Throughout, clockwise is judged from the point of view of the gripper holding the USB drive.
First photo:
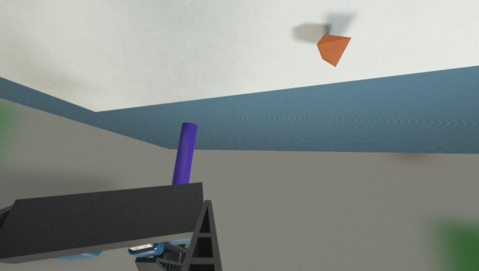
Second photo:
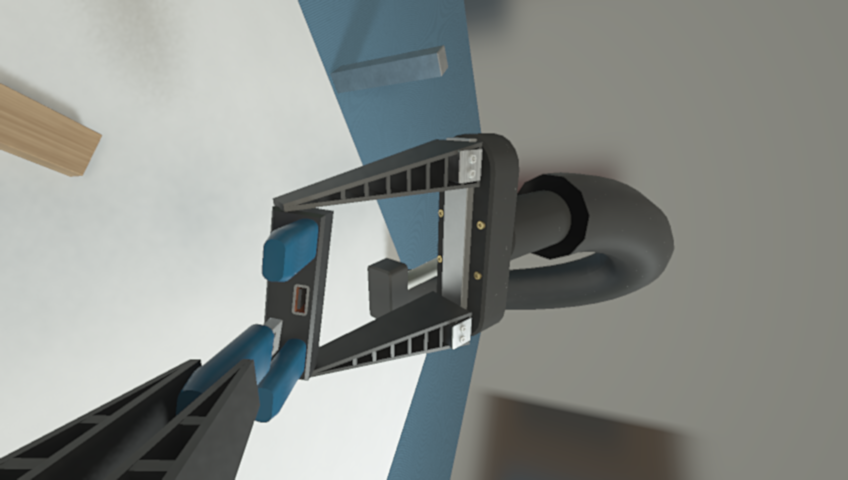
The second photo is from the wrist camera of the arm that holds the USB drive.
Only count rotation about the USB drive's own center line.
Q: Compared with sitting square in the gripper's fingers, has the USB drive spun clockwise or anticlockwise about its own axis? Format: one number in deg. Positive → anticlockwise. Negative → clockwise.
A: -13

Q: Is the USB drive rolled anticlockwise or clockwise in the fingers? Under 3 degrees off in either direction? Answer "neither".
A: clockwise
